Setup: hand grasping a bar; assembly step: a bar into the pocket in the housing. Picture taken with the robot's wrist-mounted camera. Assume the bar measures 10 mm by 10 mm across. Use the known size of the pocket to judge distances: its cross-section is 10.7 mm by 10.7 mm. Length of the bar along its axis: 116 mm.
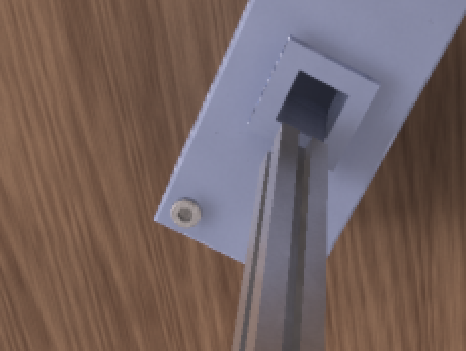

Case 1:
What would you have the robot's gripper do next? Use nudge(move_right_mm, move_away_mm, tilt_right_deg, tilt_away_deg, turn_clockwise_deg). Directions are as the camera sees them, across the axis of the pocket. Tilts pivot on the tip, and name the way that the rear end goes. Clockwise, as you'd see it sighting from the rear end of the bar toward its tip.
nudge(1.8, -9.1, -2, 1, 0)
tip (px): (294, 155)
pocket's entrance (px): (311, 107)
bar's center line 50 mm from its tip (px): (284, 269)
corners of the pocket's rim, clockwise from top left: (299, 69), (349, 95), (323, 144), (274, 119)
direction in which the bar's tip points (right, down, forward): [0.05, -0.58, 0.81]
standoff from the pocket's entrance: 2.3 mm
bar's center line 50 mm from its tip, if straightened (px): (272, 272)
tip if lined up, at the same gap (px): (311, 112)
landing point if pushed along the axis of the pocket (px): (295, 151)
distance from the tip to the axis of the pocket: 9.3 mm
